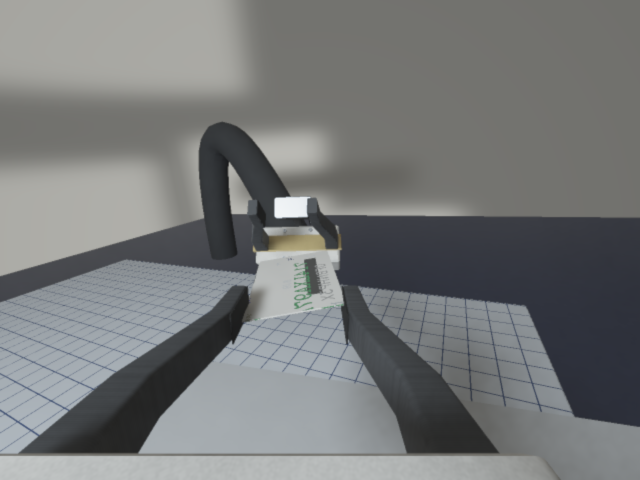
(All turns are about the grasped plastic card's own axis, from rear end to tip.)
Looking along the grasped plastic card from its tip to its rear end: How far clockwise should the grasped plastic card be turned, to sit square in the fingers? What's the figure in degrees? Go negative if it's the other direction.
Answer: -8
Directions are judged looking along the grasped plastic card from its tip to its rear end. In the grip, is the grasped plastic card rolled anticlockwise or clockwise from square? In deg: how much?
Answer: Clockwise, 8°
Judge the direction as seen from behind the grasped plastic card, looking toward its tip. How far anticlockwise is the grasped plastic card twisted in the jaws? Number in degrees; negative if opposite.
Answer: 8
